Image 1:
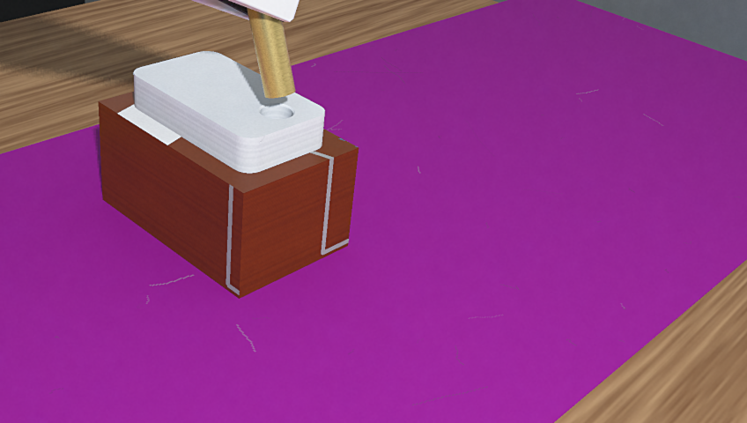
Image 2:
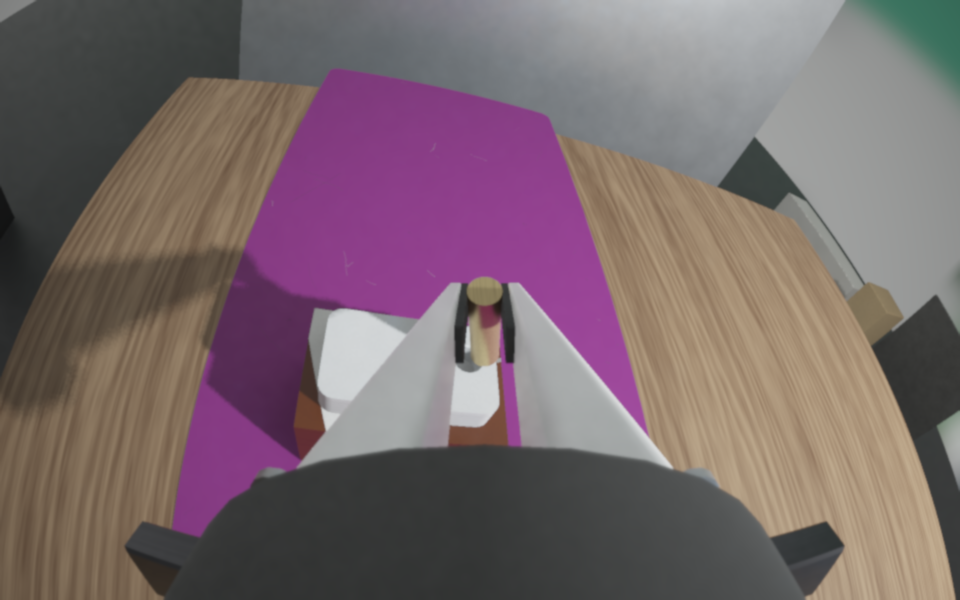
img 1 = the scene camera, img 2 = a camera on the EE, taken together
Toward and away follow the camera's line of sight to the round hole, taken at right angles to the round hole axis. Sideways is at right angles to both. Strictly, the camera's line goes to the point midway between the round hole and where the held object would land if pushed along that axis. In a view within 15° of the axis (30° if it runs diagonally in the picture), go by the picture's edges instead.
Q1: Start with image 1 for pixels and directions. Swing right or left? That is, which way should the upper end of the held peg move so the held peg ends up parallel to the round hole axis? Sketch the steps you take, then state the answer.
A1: Tip at (280, 93)
20 mm back along its center line: (268, 35)
If it were straight, that would be at (283, 37)
The difference has a component of 15.2 px left
At about 3.05 px/mm, that's 15.2 / 3.05 = 5.0 mm
Its upper end leans asin(5.0 / 20) = 14° that way, so its tip points right
=> Right
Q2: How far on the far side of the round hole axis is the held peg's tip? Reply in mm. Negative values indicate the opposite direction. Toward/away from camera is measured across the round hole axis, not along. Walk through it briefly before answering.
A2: Image 1: tip at (280, 93), round hole at (276, 110)
Image 2: tip at (484, 354), round hole at (467, 358)
Let g be the gap along the axis, d the offset away from image 1's camera, and s the offset to the right in image 1
s ≈ 0.8 mm
In image 1 it looks 5.9 mm out along the axis: 0.9 g + 0.43 d = 5.9
In image 2 it looks 4.6 mm across the axis (right is positive): -0.96 d + 0.29 s = 4.6
Solving: g = 8.7 mm, d = -4.6 mm
=> -4.6
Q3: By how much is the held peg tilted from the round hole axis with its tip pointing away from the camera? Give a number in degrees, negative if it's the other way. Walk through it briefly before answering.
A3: If it were straight, the held peg would be seen about 65° from end-on
It's seen about 77° from end-on
Its upper end leans 77 - 65 = 12° away from the camera, so its tip points towards the camera
=> -12
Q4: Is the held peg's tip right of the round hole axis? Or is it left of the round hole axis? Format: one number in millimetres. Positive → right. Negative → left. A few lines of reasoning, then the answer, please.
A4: Tip at (280, 93), round hole at (276, 110)
Gap along the axis ≈ 8.8 mm
Pushed straight in, it lands at (278, 116)
Its miss has a component of 2.4 px right
Scale that way ≈ 2.91 px/mm
Offset = 2.4 / 2.91 = 0.8 mm
=> 0.8
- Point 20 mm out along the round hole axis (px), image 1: (280, 57)
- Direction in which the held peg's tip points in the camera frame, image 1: [0.16, 0.92, 0.36]
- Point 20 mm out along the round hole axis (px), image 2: (483, 330)
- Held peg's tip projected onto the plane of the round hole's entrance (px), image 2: (477, 365)
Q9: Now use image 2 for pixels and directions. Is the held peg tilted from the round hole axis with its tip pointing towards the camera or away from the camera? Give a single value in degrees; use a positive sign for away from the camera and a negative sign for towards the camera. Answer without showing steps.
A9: 11
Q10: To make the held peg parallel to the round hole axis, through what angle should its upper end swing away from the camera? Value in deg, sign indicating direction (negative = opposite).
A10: 11
